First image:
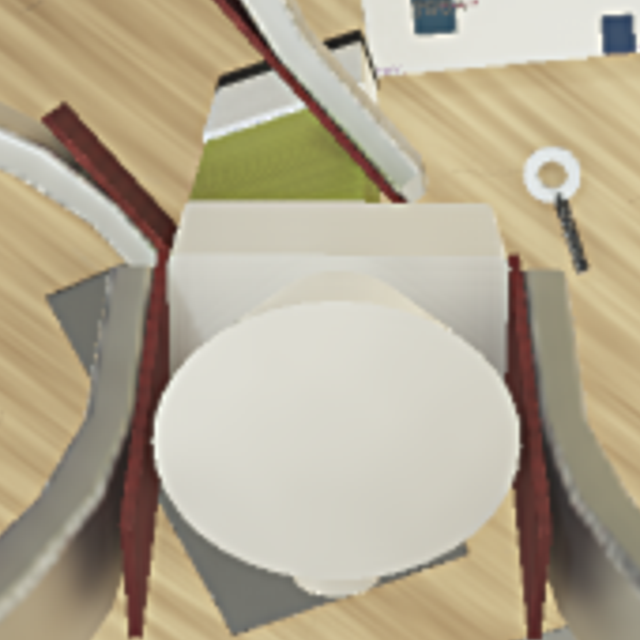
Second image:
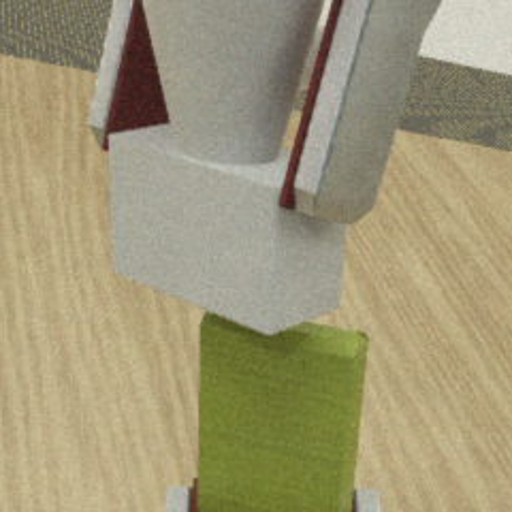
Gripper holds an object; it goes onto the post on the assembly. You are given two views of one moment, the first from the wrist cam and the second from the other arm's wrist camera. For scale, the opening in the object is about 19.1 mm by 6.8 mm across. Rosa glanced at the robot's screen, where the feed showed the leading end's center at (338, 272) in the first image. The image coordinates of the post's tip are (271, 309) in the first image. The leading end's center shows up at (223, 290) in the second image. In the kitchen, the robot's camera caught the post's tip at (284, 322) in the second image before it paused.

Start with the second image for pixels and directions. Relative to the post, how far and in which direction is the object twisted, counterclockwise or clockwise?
It's twisted 19° clockwise.
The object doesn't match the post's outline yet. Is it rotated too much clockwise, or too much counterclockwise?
It's rotated too much clockwise.
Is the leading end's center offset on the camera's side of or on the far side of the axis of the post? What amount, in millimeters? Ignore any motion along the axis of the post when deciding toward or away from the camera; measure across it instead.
0.6 mm to the far side
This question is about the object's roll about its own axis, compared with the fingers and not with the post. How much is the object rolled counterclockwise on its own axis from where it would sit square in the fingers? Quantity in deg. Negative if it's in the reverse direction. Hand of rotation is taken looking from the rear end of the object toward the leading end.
0
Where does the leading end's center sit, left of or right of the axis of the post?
left
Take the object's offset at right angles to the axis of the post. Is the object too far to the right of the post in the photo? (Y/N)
N
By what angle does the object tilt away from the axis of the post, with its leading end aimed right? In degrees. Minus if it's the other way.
0
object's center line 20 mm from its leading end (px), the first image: (338, 358)
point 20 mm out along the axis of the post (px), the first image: (261, 398)
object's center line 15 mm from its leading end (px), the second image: (227, 146)
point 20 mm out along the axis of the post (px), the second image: (295, 132)
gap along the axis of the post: 3.1 mm
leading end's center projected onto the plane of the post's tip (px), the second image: (222, 317)
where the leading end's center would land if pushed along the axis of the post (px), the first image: (338, 260)
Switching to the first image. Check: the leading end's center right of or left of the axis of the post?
right
